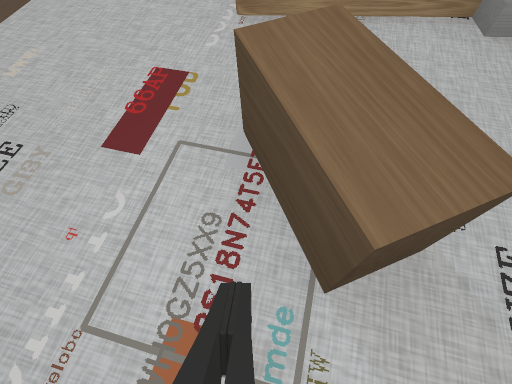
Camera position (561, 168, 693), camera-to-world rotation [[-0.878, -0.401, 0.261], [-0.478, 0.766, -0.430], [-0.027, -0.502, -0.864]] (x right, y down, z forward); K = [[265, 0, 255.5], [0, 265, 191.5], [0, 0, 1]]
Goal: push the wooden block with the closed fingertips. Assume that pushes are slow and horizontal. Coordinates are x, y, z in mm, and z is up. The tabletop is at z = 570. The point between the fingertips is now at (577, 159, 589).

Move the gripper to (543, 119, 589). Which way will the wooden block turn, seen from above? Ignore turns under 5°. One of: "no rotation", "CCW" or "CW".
CCW
